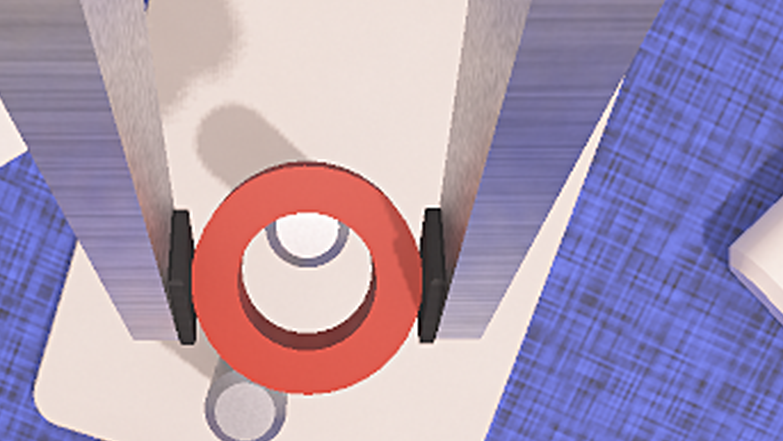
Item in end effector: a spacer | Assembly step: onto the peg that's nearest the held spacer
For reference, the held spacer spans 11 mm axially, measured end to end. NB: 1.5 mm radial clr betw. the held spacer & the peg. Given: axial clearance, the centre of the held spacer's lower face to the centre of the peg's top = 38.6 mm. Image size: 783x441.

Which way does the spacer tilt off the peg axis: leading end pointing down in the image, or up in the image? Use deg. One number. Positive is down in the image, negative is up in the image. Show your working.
Leading end at [307, 269]
10 mm back along its center line: [307, 281]
If it were straight, that would be at [307, 281]
The difference has a component of 0.0 px down in the image
At about 7.86 px/mm, that's 0.0 / 7.86 = 0.0 mm
Its rear end leans asin(0.0 / 10) = 0° that way
=> 0
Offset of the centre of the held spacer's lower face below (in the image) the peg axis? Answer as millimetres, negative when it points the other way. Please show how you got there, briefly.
Leading end at [307, 269], peg at [307, 227]
Gap along the axis ≈ 38.6 mm
Pushed straight on, it lands at [306, 233]
Its miss has a component of 6.5 px down in the image
Scale that way ≈ 5.94 px/mm
Offset = 6.5 / 5.94 = 1.1 mm
=> 1.1
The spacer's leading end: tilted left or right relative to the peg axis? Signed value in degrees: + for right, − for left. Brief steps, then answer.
Leading end at [307, 269]
10 mm back along its center line: [307, 281]
If it were straight, that would be at [307, 281]
The difference has a component of 0.0 px left
At about 7.95 px/mm, that's 0.0 / 7.95 = 0.0 mm
Its rear end leans asin(0.0 / 10) = 0° that way
=> 0
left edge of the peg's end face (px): [276, 227]
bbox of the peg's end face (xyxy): [276, 196, 338, 257]
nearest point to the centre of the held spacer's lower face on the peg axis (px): [307, 261]
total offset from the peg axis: 1.1 mm
